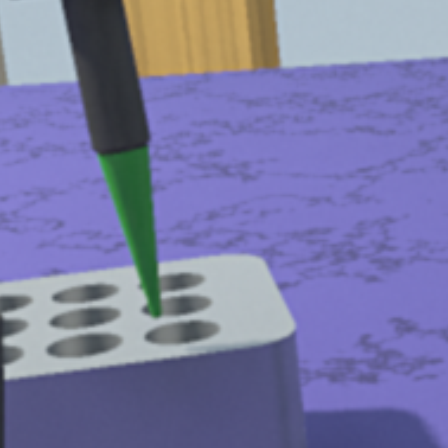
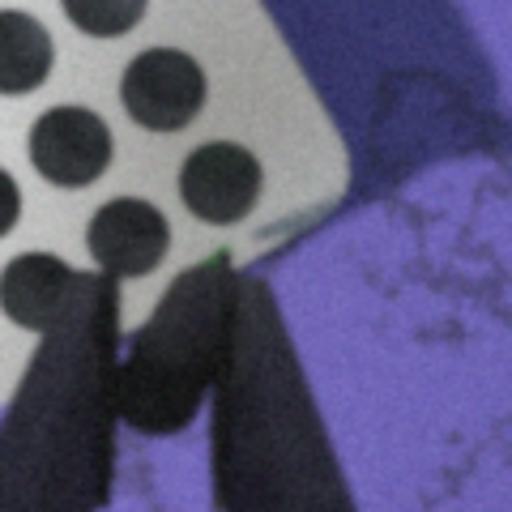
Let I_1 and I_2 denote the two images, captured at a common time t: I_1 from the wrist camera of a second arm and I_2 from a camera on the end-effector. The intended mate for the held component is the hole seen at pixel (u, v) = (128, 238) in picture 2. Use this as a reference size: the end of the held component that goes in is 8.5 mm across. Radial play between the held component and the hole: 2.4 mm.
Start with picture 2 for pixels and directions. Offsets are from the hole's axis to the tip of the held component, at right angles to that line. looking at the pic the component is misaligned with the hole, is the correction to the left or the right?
to the left
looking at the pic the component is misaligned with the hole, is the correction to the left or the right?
to the left
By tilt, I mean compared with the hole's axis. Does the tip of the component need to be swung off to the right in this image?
No.
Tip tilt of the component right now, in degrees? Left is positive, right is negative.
-5.5°
